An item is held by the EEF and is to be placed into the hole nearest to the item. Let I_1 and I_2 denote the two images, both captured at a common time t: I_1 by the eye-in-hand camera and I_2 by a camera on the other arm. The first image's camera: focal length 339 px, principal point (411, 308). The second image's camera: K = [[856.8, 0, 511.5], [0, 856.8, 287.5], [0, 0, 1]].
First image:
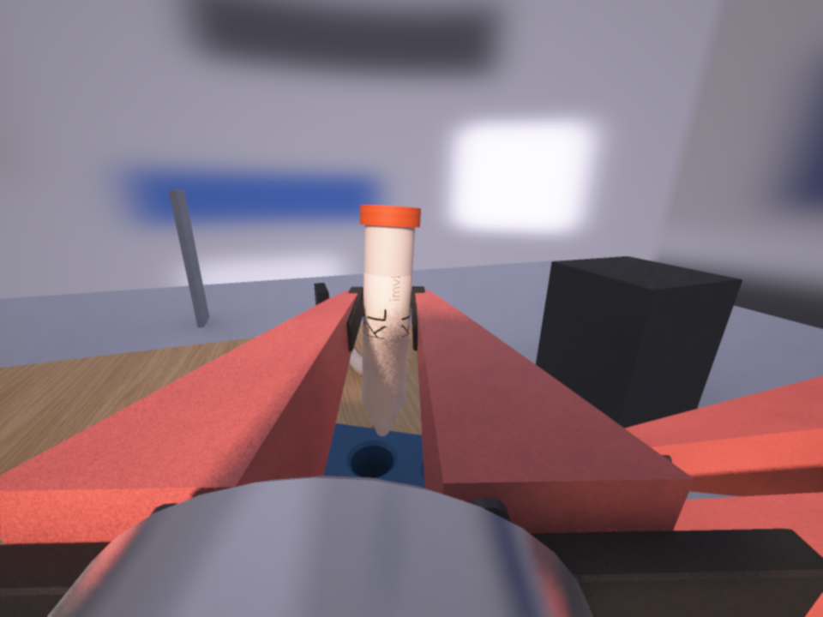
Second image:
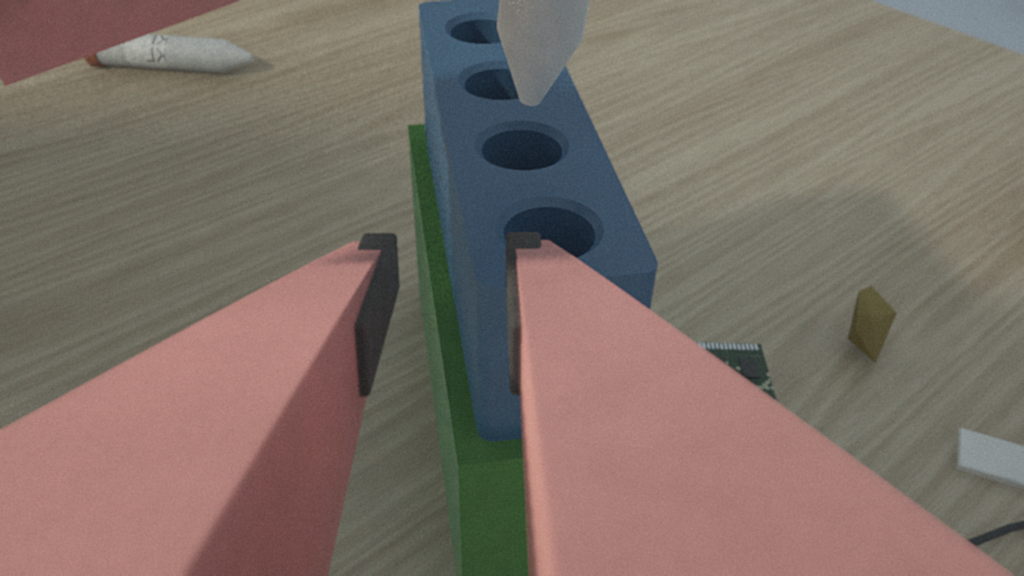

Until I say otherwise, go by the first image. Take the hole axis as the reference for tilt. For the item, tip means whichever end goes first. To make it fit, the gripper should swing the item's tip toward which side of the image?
Right
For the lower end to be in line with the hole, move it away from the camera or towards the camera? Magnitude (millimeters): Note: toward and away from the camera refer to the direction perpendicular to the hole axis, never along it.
away, 1.0 mm
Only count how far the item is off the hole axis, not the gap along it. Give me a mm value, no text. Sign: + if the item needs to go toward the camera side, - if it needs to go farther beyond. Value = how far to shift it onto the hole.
-1.0
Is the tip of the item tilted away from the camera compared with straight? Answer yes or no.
no
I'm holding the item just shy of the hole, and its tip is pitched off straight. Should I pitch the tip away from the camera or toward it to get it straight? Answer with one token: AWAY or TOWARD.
AWAY
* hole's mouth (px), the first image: (372, 458)
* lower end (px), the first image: (382, 432)
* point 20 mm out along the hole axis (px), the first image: (371, 427)
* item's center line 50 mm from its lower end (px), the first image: (385, 342)
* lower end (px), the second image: (530, 100)
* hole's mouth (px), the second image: (522, 144)
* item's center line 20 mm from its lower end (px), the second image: (539, 30)
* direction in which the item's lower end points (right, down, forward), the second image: [-0.11, 0.75, 0.65]
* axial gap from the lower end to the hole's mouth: 17.1 mm
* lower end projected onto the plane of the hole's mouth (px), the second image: (528, 154)
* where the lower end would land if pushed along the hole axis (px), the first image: (382, 458)
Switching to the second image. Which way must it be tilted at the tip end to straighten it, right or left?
right
